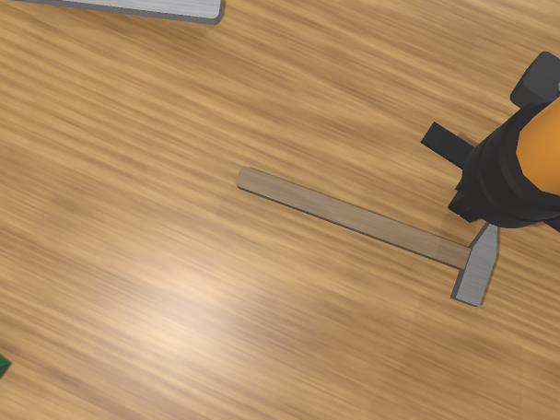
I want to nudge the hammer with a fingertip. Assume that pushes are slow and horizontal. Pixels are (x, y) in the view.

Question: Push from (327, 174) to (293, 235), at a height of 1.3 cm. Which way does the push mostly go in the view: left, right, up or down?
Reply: down

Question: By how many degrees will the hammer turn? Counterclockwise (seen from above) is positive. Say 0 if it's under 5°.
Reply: 21
